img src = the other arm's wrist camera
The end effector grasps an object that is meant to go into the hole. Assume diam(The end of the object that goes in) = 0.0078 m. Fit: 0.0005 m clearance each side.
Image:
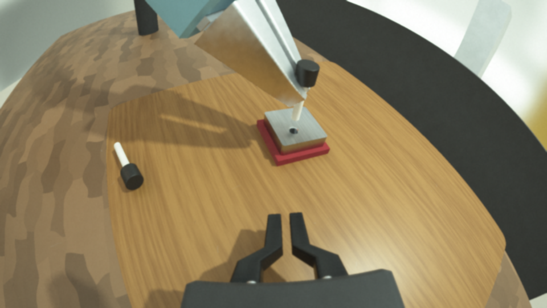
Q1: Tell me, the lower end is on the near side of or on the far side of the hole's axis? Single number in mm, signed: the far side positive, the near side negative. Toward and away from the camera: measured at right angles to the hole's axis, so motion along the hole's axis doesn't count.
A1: 4.9
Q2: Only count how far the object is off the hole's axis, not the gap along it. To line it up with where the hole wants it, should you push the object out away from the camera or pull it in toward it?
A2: Pull in
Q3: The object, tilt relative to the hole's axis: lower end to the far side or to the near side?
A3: far side
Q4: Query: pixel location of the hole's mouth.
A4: (293, 130)
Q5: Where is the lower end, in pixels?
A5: (294, 118)
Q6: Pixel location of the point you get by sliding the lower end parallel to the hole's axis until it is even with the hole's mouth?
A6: (292, 126)
